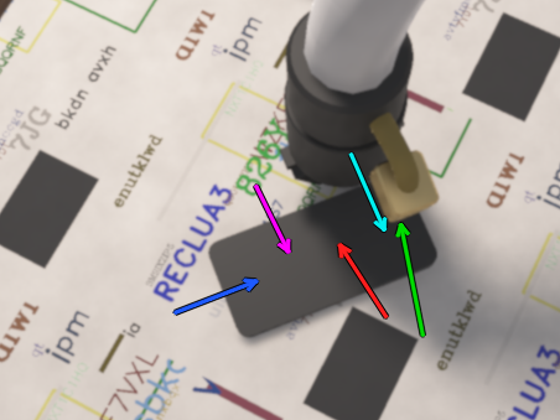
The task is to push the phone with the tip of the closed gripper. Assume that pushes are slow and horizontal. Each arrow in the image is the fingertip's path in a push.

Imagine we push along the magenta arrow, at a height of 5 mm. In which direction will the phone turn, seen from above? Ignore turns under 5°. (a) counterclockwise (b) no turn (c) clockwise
a
